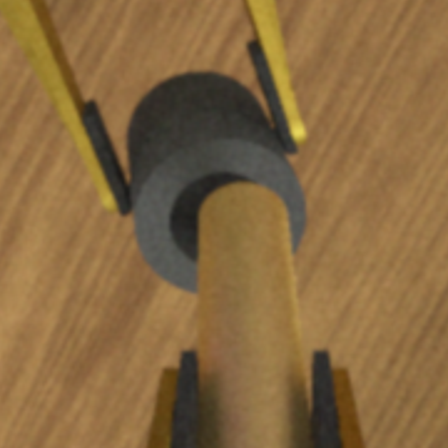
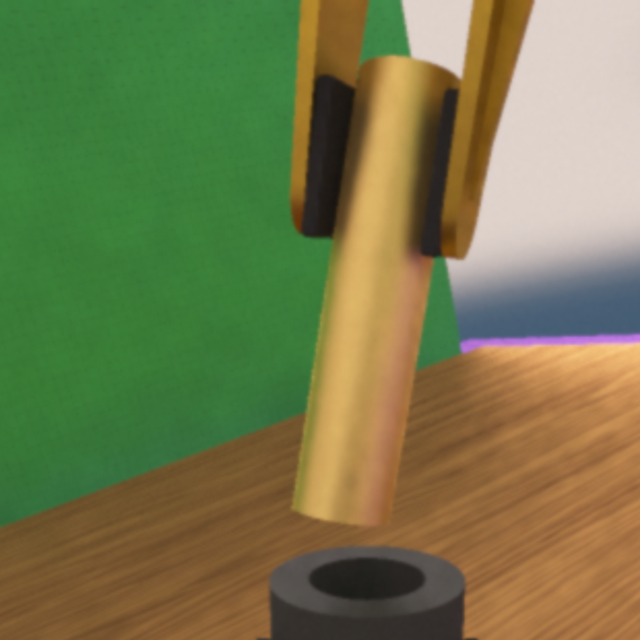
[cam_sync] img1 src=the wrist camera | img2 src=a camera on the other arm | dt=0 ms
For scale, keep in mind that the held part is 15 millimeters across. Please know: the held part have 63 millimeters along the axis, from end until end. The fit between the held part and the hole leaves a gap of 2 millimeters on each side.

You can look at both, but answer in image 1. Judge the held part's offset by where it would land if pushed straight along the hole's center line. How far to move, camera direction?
4.9 mm away from the camera.

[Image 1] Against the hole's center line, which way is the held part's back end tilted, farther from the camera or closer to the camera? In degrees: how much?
Farther, 9°

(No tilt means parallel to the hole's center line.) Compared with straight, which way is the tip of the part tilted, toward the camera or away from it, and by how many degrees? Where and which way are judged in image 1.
Toward the camera, 9°

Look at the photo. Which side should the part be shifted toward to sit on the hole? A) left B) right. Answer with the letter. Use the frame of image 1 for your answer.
A

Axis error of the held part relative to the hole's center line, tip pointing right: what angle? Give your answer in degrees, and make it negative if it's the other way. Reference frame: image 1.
9

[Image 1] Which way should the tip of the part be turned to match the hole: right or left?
Left

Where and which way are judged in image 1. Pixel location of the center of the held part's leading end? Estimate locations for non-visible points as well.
(243, 219)

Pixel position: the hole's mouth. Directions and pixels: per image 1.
(221, 220)

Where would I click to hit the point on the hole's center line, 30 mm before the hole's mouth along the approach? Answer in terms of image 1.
(244, 303)

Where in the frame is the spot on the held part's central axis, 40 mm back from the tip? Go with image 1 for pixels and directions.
(252, 393)

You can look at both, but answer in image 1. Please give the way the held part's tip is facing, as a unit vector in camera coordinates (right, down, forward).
[-0.01, -0.57, 0.82]

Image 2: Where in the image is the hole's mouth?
(367, 577)

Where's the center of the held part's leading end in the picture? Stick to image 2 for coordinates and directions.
(341, 514)

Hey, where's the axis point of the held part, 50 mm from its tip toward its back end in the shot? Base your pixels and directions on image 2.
(395, 176)

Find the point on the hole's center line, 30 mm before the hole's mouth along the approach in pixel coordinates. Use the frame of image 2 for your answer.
(367, 392)

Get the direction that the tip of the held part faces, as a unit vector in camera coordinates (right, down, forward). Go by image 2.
[-0.16, 0.98, 0.14]

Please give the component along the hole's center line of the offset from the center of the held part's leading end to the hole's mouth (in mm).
12.0 mm

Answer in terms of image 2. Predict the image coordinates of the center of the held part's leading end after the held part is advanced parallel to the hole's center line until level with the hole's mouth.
(341, 588)

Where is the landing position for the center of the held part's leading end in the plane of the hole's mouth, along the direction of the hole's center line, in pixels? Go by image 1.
(233, 190)

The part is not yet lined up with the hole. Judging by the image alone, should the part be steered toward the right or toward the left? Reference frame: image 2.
Toward the right

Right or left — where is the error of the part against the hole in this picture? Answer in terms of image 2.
Left
